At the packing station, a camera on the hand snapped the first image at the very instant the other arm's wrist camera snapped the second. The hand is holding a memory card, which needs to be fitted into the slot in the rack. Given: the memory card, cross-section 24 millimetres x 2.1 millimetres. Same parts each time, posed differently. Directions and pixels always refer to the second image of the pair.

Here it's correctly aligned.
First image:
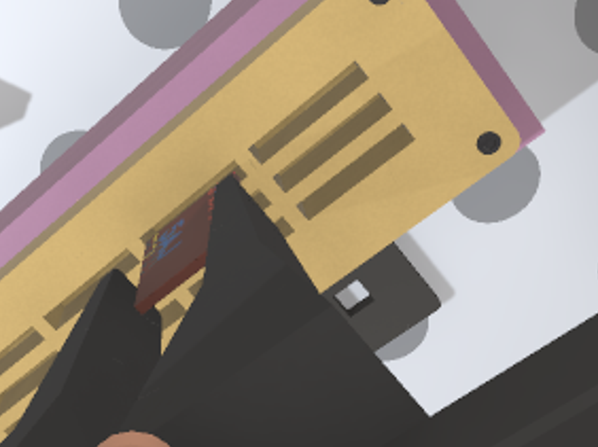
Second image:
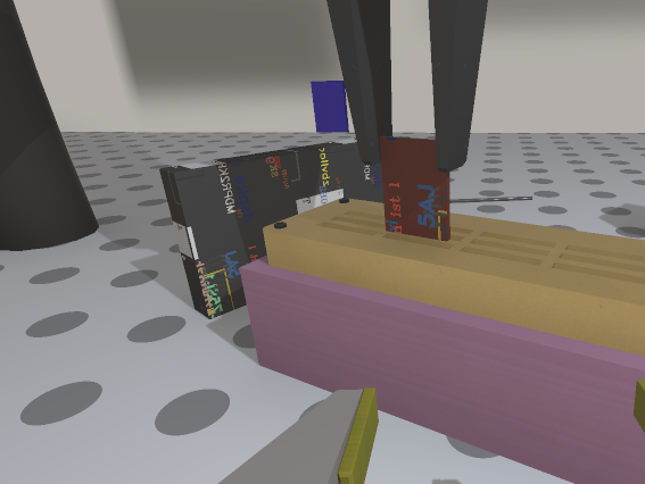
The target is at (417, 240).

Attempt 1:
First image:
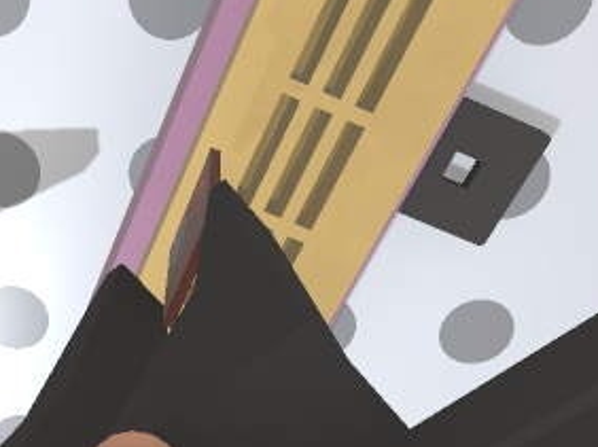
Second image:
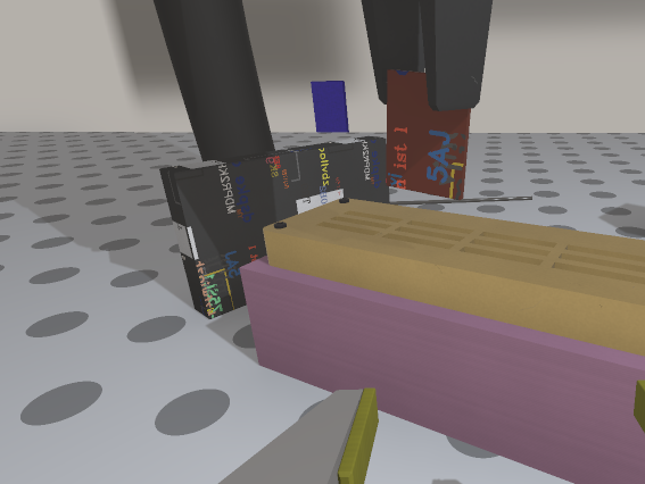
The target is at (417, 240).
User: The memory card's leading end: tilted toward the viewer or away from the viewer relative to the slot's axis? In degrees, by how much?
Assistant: Away, 1.8°
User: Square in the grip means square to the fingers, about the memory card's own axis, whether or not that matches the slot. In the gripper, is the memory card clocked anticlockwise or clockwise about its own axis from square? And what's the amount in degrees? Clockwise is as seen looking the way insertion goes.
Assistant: Anticlockwise, 29.0°
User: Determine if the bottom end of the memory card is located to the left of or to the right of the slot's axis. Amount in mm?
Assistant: Right, 2.5 mm
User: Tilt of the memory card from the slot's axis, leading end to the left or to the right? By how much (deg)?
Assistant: Left, 4.4°
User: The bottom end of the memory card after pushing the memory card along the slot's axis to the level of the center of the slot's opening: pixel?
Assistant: (425, 259)

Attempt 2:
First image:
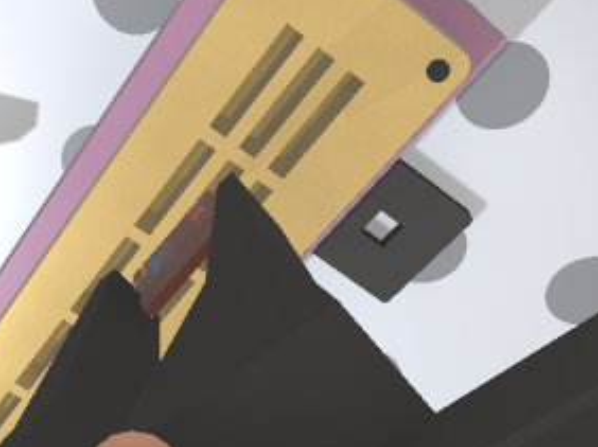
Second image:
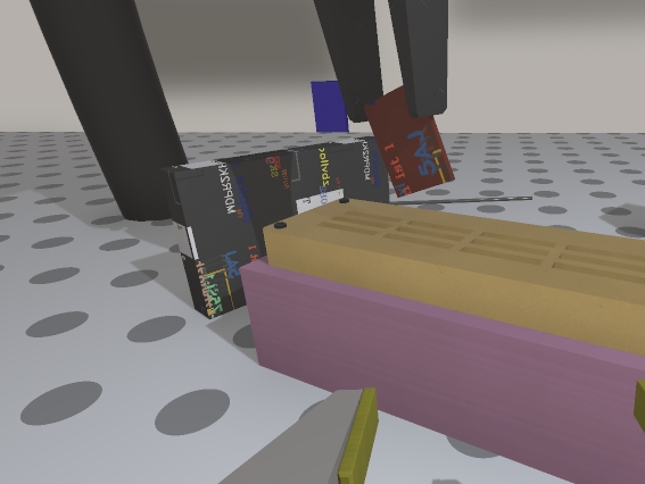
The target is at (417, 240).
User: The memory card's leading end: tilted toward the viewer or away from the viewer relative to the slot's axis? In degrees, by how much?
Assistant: Toward, 11.5°
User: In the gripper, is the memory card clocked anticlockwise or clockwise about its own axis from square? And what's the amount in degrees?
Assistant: Anticlockwise, 7.5°
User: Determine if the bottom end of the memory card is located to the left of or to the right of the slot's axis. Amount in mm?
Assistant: Right, 3.2 mm
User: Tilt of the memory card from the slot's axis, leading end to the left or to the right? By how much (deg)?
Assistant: Right, 18.4°
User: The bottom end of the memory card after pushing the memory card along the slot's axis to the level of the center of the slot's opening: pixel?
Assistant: (426, 238)

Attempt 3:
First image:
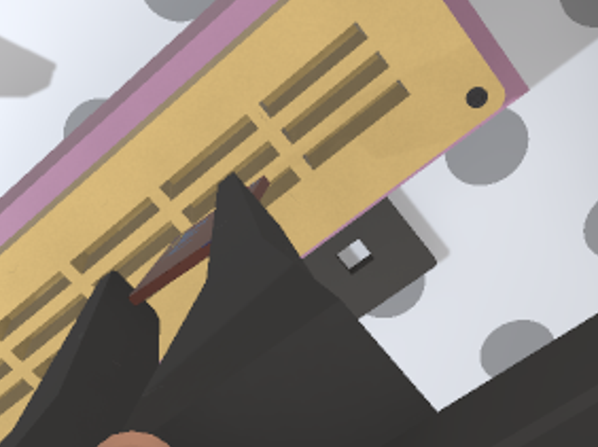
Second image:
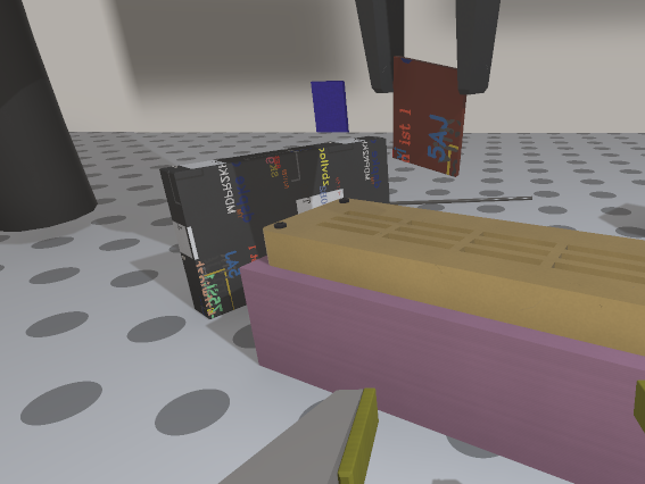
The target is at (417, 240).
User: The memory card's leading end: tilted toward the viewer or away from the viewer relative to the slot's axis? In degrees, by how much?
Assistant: Away, 13.0°
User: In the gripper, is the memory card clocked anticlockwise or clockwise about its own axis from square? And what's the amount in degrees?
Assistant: Clockwise, 2.2°
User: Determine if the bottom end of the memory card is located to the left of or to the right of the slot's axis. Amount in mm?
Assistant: Right, 3.4 mm
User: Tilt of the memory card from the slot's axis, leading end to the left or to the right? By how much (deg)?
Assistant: Left, 4.2°
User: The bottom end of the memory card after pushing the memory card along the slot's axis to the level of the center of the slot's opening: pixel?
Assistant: (426, 236)
